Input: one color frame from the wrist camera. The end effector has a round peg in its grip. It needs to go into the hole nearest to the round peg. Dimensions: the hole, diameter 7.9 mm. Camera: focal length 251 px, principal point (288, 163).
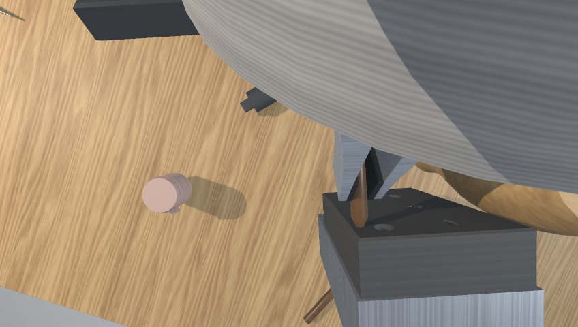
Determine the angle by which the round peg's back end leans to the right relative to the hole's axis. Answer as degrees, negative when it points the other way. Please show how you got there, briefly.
Leading end at (360, 226)
10 mm back along its center line: (358, 202)
If it were straight, that would be at (359, 202)
The difference has a component of 0.3 px to the left
At about 2.5 px/mm, that's 0.3 / 2.5 = 0.1 mm
Its back end leans asin(0.1 / 10) = 1° that way, so its leading end points to the right
Final answer: -1
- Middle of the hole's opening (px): (383, 227)
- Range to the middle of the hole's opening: 11.2 cm

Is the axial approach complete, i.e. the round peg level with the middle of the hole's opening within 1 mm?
Yes
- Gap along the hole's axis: 0.2 mm
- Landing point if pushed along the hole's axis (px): (360, 226)
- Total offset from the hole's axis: 9.2 mm
